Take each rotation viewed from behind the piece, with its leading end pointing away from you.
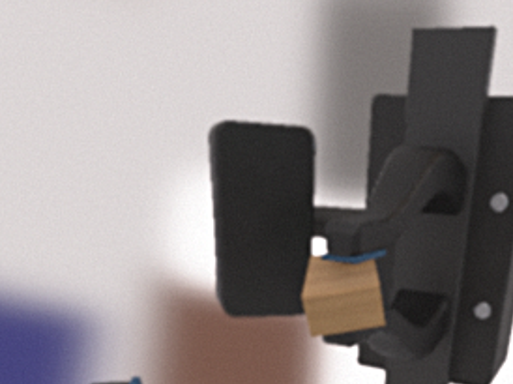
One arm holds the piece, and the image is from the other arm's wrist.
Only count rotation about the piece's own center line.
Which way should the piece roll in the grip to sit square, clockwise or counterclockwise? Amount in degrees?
13° counterclockwise
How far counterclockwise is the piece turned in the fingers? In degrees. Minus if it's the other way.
-13
